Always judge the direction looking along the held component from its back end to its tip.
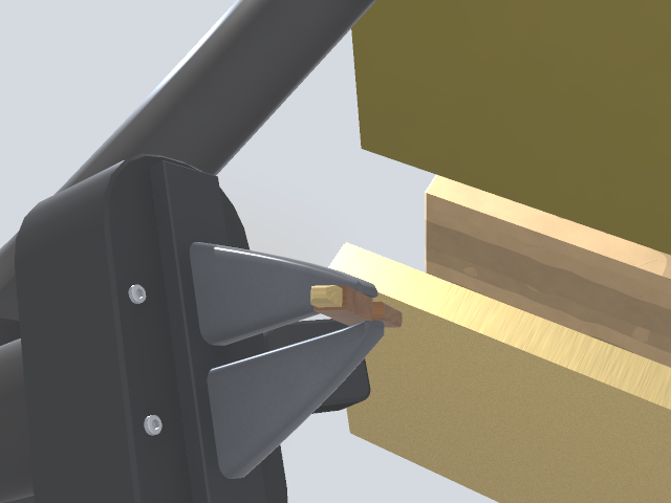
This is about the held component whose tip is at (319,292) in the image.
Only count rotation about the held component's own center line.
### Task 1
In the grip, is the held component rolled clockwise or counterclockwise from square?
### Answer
Counterclockwise
